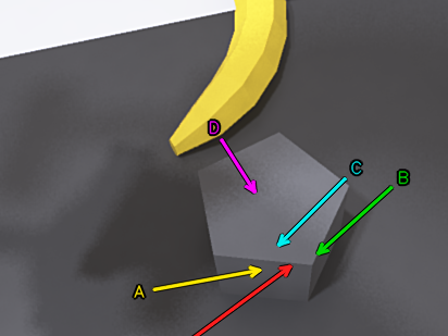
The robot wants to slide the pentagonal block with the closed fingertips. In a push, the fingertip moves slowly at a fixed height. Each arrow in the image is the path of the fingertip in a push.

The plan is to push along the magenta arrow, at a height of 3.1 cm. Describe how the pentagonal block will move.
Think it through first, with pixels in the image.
The push goes from (221, 140) to (254, 191).
In the image, it goes mostly down.
The center of mass is at (270, 223). Projected to the push's height, it's at (270, 214).
The push's line passes through the center of mass.
Pushing down, through the center of mass, slides it with almost no turn.
Answer: It slides along with almost no turn.
